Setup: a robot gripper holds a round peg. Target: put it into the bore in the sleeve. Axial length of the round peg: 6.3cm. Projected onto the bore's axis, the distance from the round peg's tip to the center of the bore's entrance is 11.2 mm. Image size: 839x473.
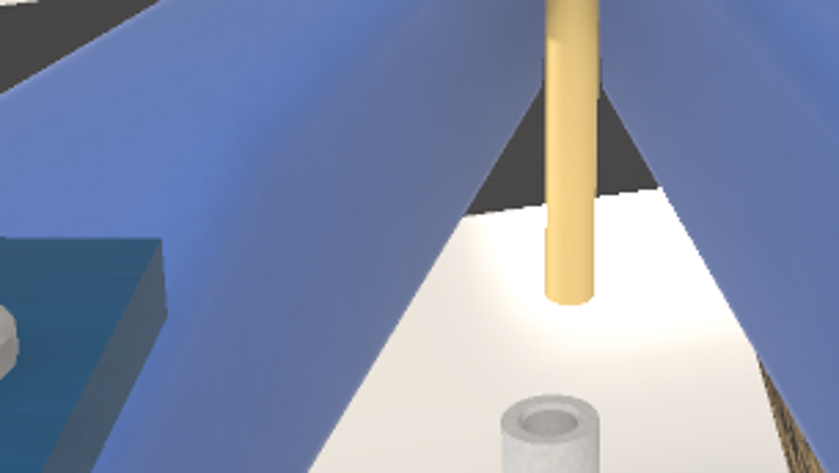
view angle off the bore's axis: 61°
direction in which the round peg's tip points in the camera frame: [-0.01, 0.95, 0.32]
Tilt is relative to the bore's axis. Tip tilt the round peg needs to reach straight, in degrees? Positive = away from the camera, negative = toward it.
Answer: -5°
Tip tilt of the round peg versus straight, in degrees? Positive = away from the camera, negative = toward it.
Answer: +5°
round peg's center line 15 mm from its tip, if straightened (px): (565, 140)
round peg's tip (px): (569, 293)
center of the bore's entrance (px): (549, 419)
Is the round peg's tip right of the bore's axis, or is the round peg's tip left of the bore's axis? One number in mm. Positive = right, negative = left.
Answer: 2
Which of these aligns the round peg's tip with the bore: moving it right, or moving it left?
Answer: left
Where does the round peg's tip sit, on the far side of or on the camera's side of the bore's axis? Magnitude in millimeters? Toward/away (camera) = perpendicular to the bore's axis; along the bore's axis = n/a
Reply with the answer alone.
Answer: 3 mm to the far side
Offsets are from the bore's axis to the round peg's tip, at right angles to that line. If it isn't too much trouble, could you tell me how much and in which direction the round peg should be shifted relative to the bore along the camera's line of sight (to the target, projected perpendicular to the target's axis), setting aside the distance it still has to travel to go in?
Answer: 3 mm toward the camera
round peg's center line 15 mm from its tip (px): (571, 145)
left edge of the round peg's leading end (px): (545, 293)
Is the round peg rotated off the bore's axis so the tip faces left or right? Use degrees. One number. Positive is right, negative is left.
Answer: -2
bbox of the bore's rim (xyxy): [522, 405, 577, 433]
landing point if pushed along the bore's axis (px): (572, 402)
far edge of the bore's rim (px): (549, 405)
